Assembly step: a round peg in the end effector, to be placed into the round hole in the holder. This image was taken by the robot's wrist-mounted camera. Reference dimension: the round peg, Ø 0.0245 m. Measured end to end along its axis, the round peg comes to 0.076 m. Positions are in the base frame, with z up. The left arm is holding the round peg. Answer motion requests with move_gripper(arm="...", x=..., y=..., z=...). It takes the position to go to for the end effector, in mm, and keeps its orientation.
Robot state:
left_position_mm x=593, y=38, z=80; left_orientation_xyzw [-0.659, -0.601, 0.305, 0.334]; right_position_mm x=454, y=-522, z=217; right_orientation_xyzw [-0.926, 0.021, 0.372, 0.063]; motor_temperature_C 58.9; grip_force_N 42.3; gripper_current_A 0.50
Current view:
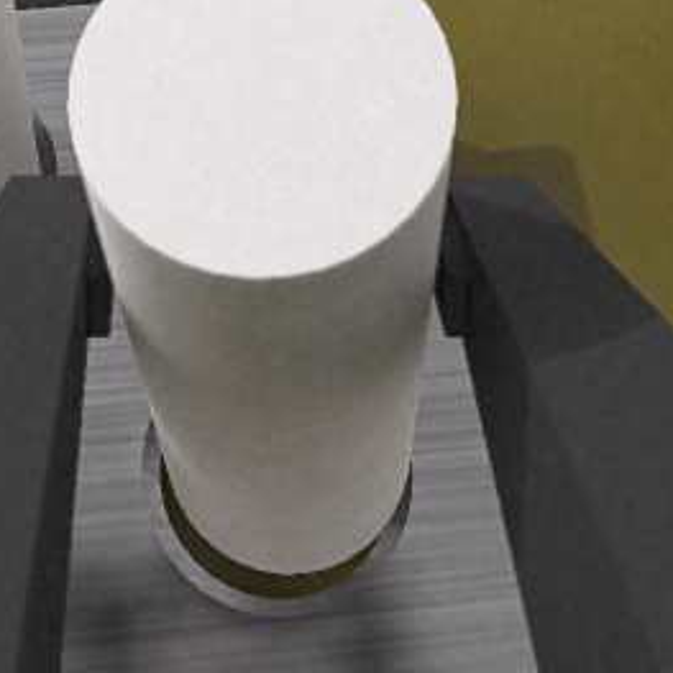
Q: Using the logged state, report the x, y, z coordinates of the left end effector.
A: x=593, y=38, z=80
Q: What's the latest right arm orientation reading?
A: [-0.926, 0.021, 0.372, 0.063]
